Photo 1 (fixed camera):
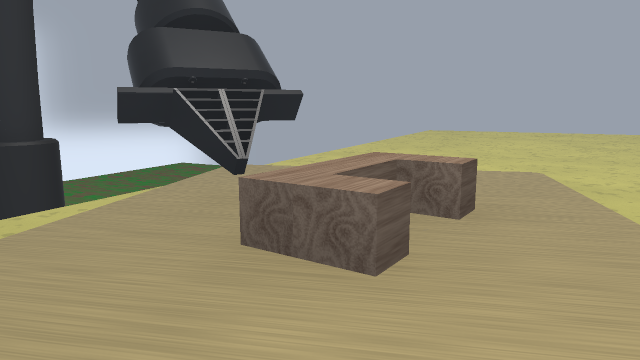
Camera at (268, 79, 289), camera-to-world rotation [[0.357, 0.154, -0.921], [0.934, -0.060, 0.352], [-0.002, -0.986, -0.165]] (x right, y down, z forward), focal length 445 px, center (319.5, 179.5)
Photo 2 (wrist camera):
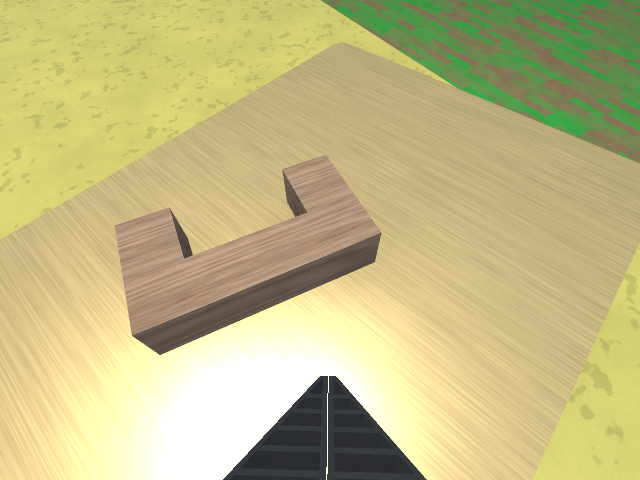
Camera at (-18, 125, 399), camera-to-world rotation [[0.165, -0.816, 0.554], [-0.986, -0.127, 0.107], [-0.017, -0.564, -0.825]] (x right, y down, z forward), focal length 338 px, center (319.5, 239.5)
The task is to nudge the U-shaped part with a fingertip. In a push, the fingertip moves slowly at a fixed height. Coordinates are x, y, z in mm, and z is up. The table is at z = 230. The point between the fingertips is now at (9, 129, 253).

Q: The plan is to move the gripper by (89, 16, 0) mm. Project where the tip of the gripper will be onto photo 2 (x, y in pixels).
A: (323, 213)

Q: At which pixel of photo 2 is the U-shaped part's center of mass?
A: (254, 253)

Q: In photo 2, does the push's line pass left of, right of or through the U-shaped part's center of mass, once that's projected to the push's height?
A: Right of it

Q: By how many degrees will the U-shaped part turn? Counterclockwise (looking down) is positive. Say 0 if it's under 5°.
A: 23
